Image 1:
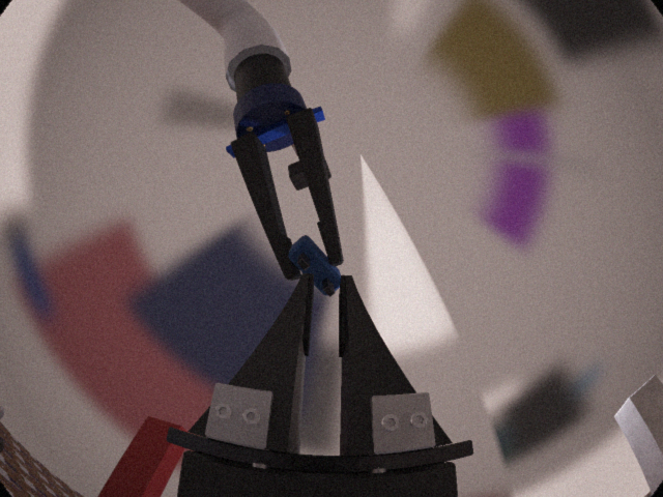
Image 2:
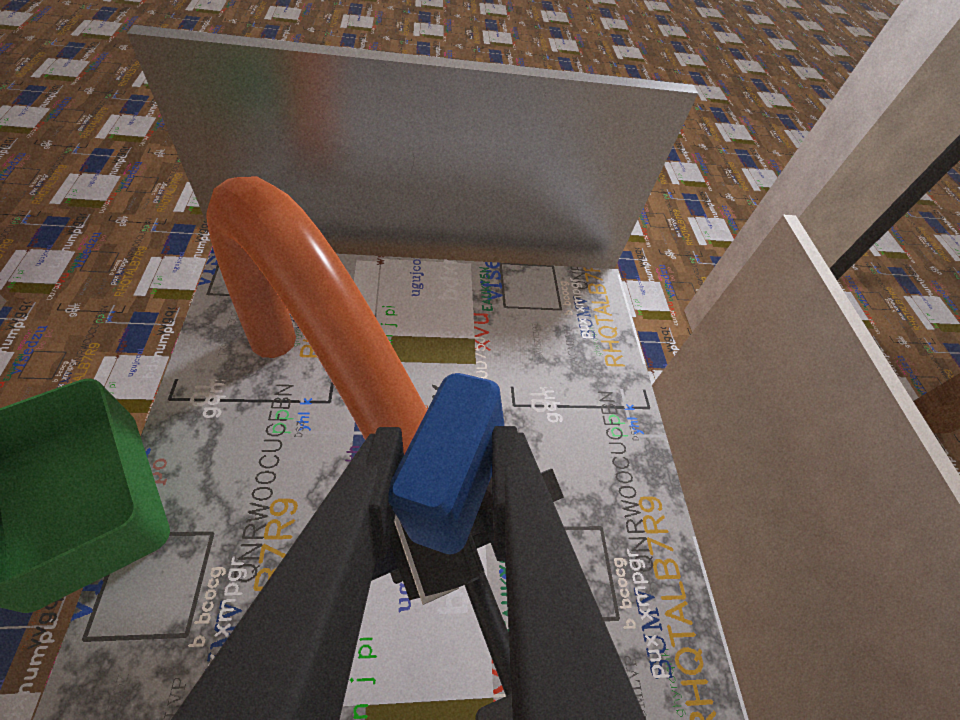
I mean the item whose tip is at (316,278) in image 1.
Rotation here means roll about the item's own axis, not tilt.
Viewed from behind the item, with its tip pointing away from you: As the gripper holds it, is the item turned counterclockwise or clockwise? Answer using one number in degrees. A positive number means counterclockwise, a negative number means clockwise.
-21
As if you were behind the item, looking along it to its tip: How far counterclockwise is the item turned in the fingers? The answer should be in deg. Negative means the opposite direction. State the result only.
-21
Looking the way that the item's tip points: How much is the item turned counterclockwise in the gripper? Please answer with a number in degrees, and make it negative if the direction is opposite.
-21
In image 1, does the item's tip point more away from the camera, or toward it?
toward
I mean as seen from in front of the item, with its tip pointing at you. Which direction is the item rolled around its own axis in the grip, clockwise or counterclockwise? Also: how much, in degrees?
counterclockwise, 21°
